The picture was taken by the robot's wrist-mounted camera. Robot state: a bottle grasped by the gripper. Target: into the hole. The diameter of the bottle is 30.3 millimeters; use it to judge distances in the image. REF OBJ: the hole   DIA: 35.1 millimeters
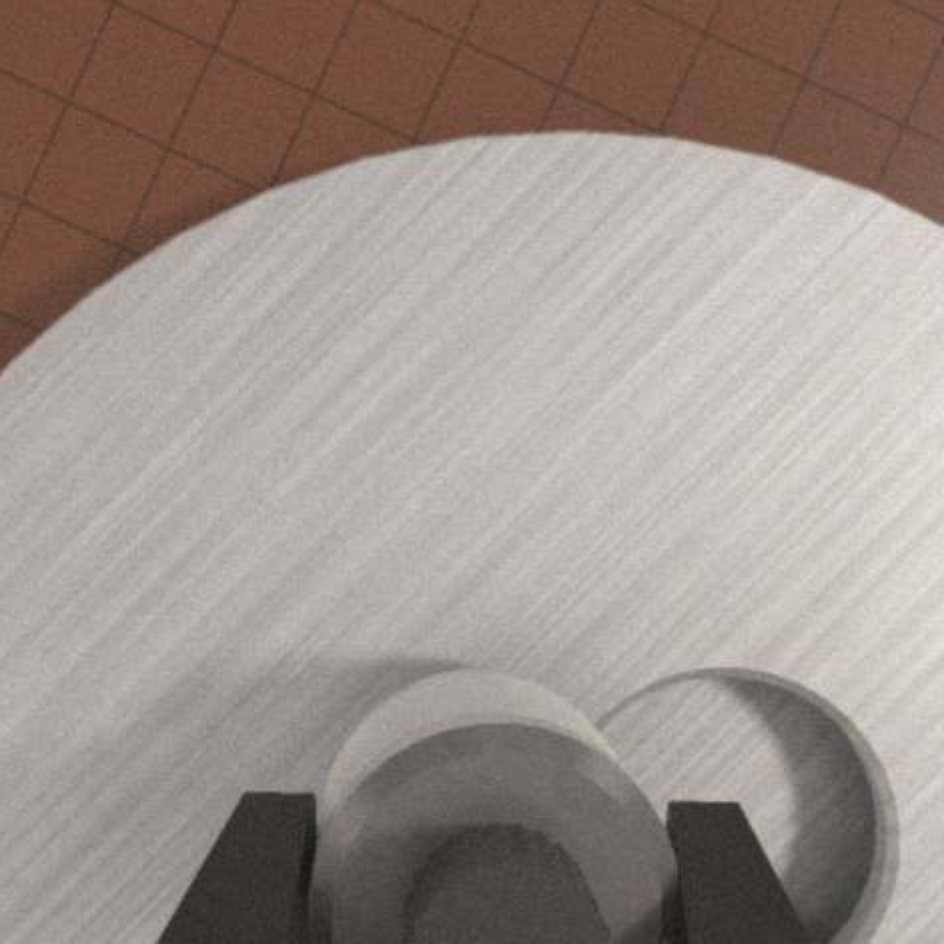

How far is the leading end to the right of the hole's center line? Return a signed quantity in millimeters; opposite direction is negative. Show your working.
Leading end at [473, 815], hole at [724, 843]
Gap along the axis ≈ 7.4 mm
Pushed straight in, it lands at [474, 799]
Its miss has a component of 250.3 px to the left
Scale that way ≈ 9.44 px/mm
Offset = 250.3 / 9.44 = 26.5 mm
So: -26.5
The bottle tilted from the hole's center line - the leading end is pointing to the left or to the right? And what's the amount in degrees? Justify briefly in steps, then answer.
Leading end at [473, 815]
30 mm back along its center line: [494, 900]
If it were straight, that would be at [467, 898]
The difference has a component of 27.0 px to the right
At about 12.14 px/mm, that's 27.0 / 12.14 = 2.2 mm
Its back end leans asin(2.2 / 30) = 4° that way, so its leading end points to the left
So: 4 degrees left
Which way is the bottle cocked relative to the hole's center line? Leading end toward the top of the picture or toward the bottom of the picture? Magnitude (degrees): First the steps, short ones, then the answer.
Leading end at [473, 815]
30 mm back along its center line: [494, 900]
If it were straight, that would be at [467, 898]
The difference has a component of 2.1 px toward the bottom of the picture
At about 12.13 px/mm, that's 2.1 / 12.13 = 0.2 mm
Its back end leans asin(0.2 / 30) = 0° that way
So: 0 degrees
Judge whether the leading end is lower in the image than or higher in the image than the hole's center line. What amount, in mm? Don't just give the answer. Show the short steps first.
Leading end at [473, 815], hole at [724, 843]
Gap along the axis ≈ 7.4 mm
Pushed straight in, it lands at [474, 799]
Its miss has a component of 43.9 px toward the top of the picture
Scale that way ≈ 9.44 px/mm
Offset = 43.9 / 9.44 = 4.7 mm
So: 4.7 mm higher
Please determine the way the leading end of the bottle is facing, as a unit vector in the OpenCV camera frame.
[-0.08, -0.01, 1.00]
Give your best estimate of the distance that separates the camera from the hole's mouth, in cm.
17.5 cm
